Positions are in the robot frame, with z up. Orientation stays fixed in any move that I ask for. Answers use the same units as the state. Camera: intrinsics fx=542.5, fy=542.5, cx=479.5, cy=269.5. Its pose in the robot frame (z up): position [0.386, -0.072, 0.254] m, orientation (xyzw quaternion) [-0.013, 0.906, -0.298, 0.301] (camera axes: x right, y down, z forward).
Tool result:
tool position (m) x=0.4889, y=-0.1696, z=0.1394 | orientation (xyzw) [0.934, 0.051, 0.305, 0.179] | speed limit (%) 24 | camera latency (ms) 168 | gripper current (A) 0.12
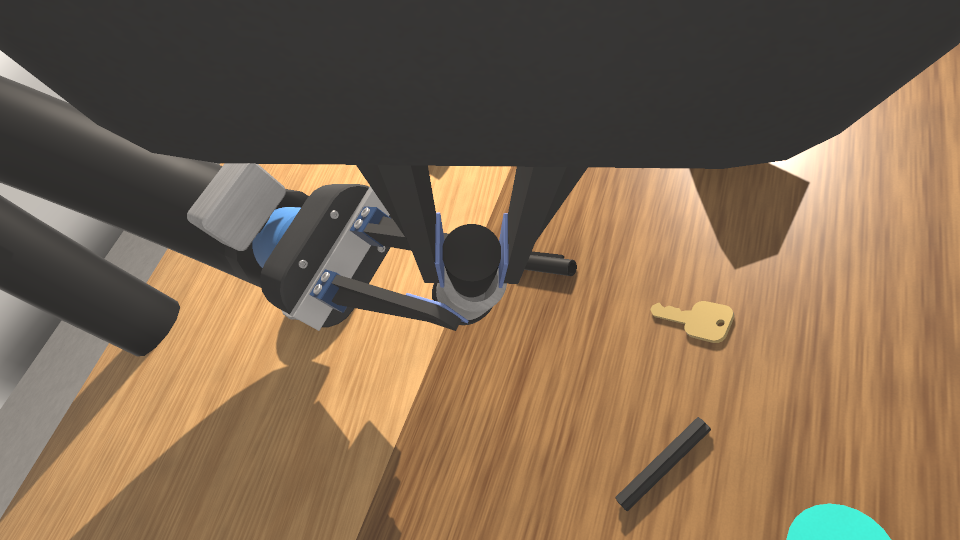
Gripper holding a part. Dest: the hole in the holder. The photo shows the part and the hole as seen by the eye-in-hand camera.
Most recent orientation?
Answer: [0.934, 0.051, 0.305, 0.179]
